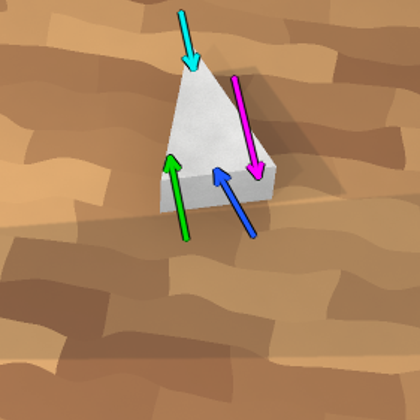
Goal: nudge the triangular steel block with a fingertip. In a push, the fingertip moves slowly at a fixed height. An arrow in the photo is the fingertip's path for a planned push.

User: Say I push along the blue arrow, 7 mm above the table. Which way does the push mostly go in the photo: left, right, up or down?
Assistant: up

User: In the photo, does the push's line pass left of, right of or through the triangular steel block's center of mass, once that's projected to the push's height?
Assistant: Through it

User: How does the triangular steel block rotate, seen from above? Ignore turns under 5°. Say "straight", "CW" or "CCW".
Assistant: straight
